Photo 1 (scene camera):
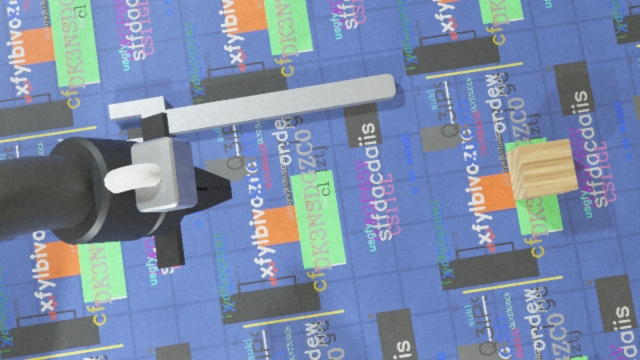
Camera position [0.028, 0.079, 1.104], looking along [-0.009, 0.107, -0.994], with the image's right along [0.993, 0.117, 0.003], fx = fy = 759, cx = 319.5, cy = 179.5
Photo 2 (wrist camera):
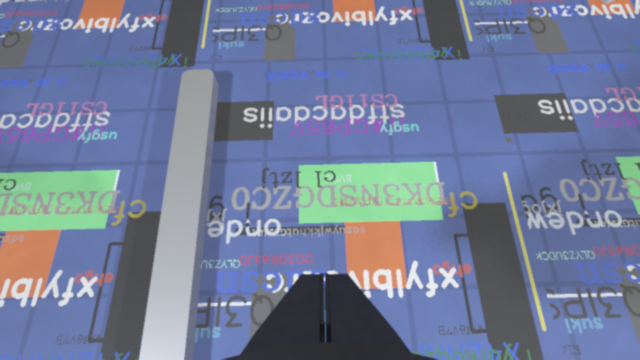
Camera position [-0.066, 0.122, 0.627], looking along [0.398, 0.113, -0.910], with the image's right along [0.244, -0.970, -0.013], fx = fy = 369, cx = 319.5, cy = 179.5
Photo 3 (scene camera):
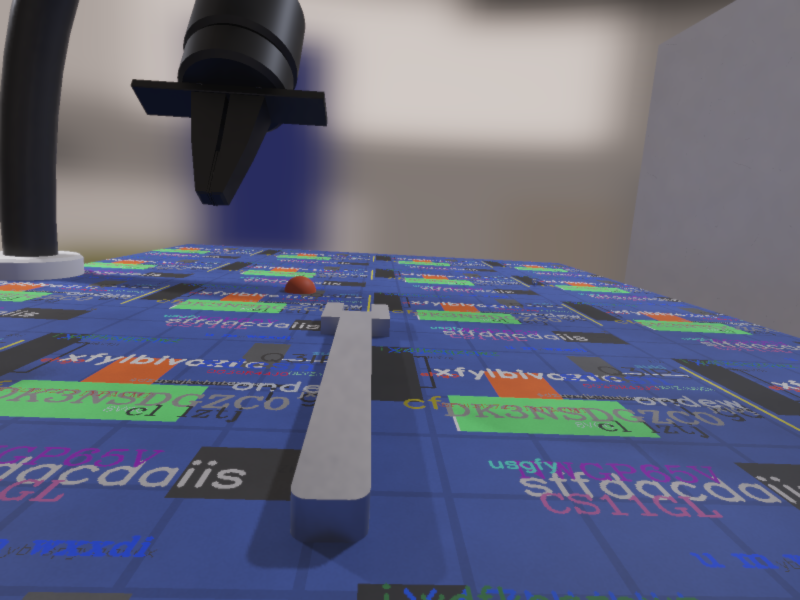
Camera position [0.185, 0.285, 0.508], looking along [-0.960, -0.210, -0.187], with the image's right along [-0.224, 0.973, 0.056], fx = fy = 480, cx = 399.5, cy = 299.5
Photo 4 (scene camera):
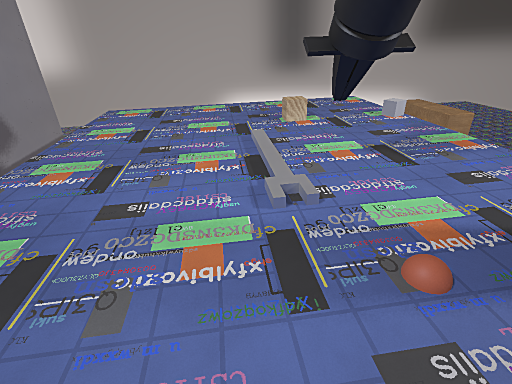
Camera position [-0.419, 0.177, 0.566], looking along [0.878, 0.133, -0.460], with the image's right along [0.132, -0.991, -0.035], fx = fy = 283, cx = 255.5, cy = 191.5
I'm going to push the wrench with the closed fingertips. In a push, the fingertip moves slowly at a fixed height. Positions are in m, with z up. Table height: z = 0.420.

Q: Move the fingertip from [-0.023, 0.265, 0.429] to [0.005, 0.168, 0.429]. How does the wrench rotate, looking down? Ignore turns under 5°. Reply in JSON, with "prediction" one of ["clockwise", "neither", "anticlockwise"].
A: {"prediction": "clockwise"}
